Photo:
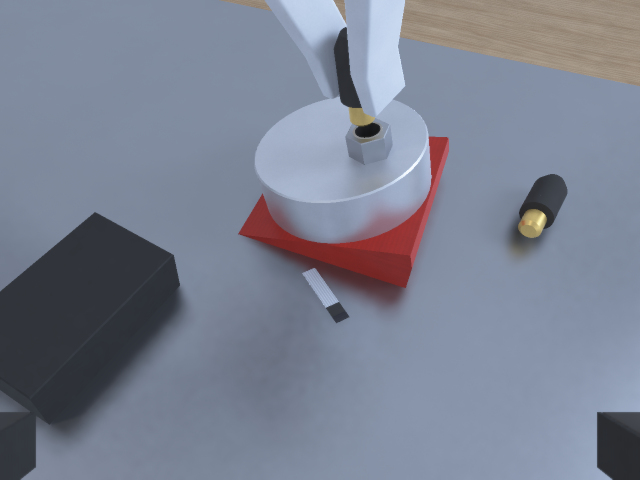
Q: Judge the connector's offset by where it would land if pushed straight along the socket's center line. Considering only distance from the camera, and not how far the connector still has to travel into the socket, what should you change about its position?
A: Move it closer to the camera
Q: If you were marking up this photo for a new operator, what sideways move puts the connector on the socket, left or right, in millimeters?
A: Right, 1.7 mm
